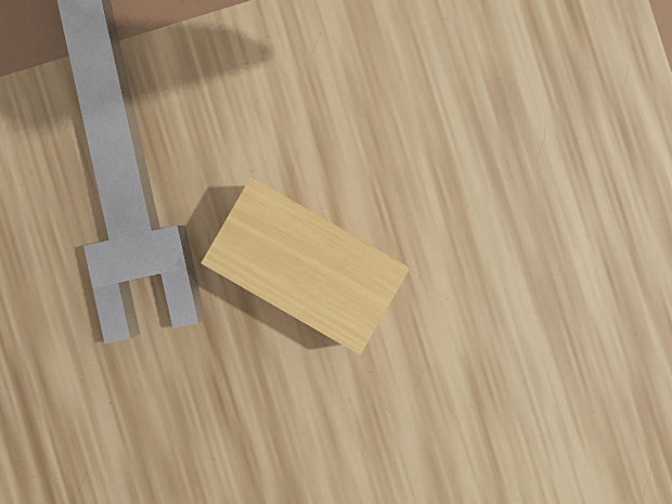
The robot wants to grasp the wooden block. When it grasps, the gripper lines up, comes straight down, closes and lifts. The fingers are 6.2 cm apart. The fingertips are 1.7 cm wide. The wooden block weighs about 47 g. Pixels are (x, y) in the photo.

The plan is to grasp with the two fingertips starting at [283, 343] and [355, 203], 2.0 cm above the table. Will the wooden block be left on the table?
No
